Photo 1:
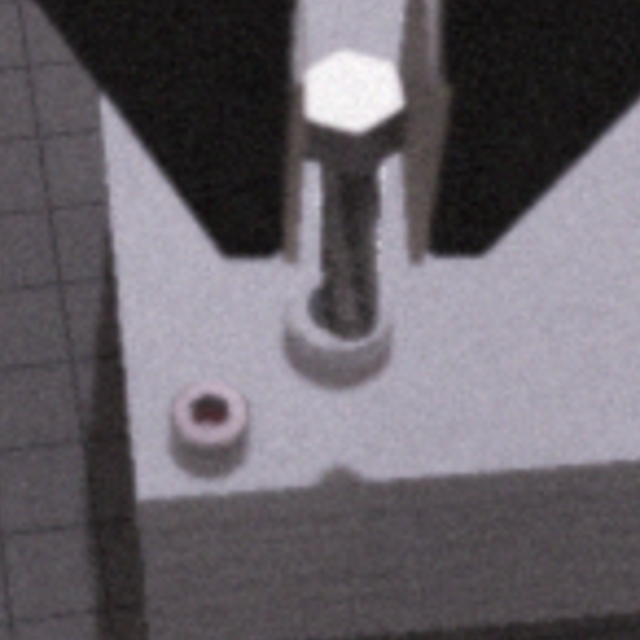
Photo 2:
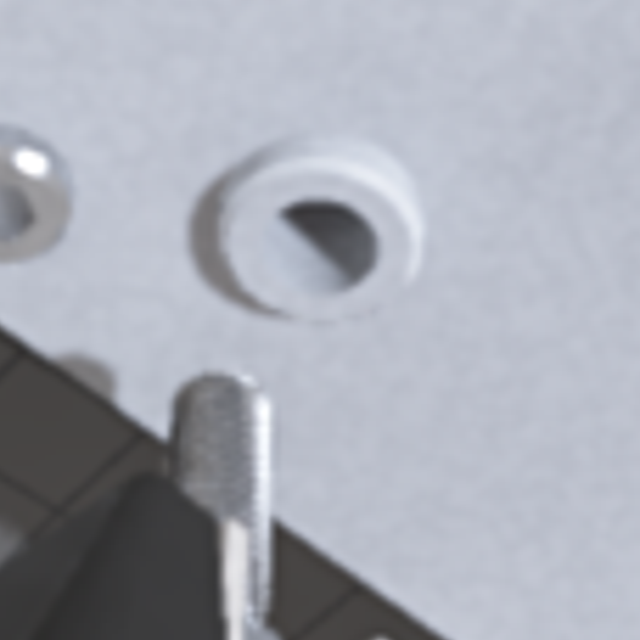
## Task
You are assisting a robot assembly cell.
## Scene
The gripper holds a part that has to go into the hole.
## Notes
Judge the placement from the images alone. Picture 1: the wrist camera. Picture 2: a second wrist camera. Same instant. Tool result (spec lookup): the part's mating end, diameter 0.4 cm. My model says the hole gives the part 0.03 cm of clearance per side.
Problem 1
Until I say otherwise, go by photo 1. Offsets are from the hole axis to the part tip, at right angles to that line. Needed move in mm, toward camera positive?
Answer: -5.0 mm
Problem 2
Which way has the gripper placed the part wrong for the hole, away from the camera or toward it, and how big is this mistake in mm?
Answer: Toward the camera, 5.0 mm.
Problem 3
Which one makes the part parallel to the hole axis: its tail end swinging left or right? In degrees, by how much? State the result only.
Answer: 4° right
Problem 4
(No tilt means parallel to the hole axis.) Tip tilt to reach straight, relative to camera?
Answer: 5° away from the camera.
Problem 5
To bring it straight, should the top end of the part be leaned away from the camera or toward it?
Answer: Lean it 5 degrees toward the camera.
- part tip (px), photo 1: (350, 320)
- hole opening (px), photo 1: (339, 306)
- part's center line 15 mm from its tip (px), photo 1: (350, 155)
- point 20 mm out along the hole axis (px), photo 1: (357, 111)
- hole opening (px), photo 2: (320, 247)
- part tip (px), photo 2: (222, 409)
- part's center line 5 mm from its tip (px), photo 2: (217, 485)
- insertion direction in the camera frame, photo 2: [0.00, -0.74, 0.67]
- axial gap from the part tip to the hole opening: 5.5 mm
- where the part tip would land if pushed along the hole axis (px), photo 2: (230, 318)
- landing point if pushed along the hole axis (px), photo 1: (345, 367)
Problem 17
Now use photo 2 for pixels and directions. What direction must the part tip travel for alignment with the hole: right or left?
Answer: right
